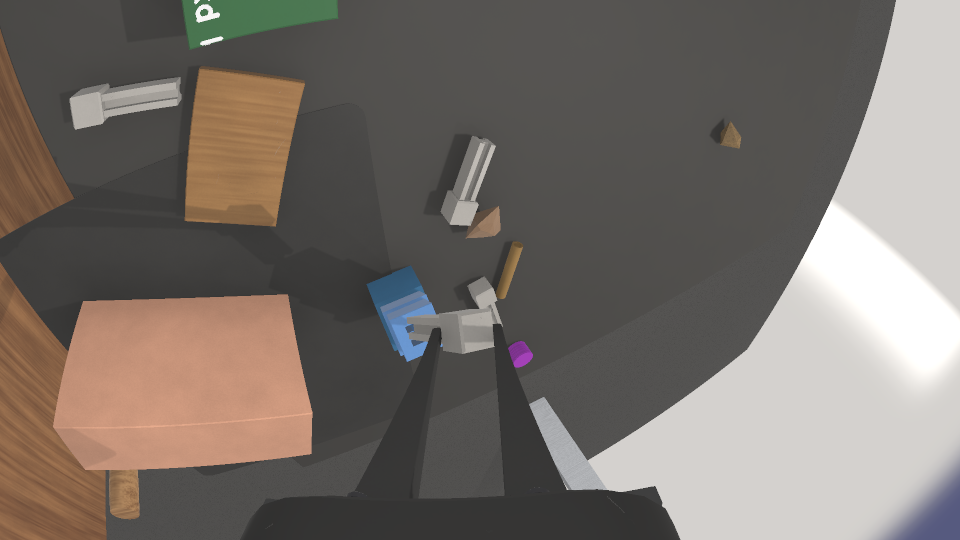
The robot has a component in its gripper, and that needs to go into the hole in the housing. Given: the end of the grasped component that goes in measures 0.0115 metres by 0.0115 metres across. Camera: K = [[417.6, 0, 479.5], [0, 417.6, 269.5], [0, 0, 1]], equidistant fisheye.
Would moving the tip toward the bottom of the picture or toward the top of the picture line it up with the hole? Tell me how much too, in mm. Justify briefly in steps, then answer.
Tip at (417, 326), hole at (419, 332)
Gap along the axis ≈ 8.3 mm
Pushed straight in, it lands at (415, 324)
Its miss has a component of 8.3 px toward the top of the picture
Scale that way ≈ 1.81 px/mm
Offset = 8.3 / 1.81 = 4.6 mm
=> down, 4.6 mm
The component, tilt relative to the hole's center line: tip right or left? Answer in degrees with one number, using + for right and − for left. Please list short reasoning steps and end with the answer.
Tip at (417, 326)
50 mm back along its center line: (467, 330)
If it were straight, that would be at (433, 344)
The difference has a component of 36.0 px right
At about 2.37 px/mm, that's 36.0 / 2.37 = 15.2 mm
Its back end leans asin(15.2 / 50) = 18° that way, so its tip points left
=> -18
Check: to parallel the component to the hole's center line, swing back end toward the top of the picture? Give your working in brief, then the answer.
Tip at (417, 326)
50 mm back along its center line: (467, 330)
If it were straight, that would be at (433, 344)
The difference has a component of 12.0 px toward the top of the picture
At about 2.38 px/mm, that's 12.0 / 2.38 = 5.0 mm
Its back end leans asin(5.0 / 50) = 6° that way, so its tip points toward the bottom of the picture
=> no
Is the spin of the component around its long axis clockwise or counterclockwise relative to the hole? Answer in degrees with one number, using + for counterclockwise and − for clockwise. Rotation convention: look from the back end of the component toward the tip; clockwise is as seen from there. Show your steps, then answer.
Across its tip, its midline runs from (416, 315) to (419, 337)
Matched to the hole, that would run from (413, 316) to (421, 336)
So it's rolled about 17° clockwise
=> -17
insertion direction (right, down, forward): [-0.27, -0.02, 0.96]
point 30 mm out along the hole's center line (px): (427, 342)
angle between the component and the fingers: 40°
